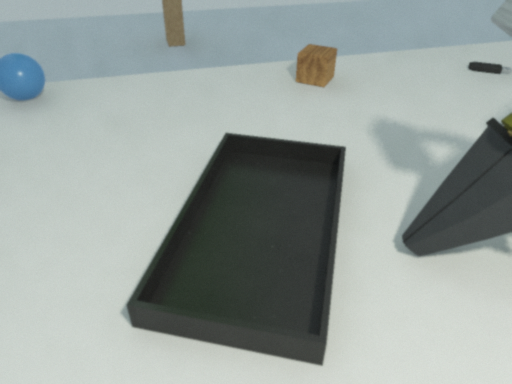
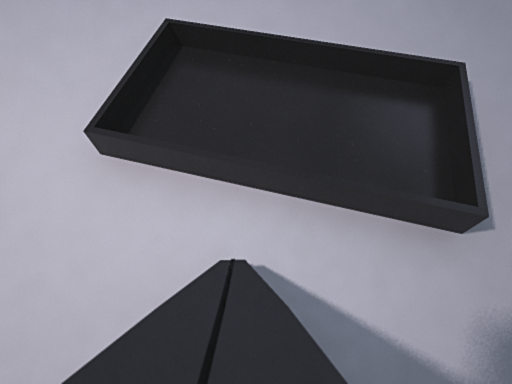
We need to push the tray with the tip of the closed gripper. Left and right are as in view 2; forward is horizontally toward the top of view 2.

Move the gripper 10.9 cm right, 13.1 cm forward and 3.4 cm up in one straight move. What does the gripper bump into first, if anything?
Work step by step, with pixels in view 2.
Path of the gripper's tip: [233, 273] to [429, 25]
Height above the table: 0.7 cm to 4.0 cm
After 5.1 cm, a finger hits the tray at [309, 178].
Answer: The tray
